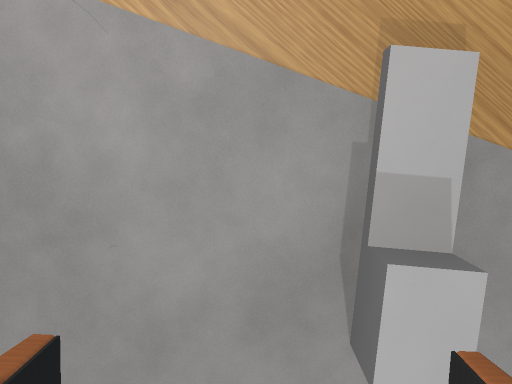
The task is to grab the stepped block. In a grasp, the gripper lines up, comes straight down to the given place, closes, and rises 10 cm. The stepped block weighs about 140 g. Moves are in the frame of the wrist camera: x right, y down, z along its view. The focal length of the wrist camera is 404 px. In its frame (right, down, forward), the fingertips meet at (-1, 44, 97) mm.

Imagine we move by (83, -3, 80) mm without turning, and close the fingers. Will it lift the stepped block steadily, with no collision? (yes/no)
yes

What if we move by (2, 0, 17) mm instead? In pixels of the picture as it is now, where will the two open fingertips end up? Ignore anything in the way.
(95, 339) and (424, 353)

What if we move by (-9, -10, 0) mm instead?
(21, 325) and (408, 341)
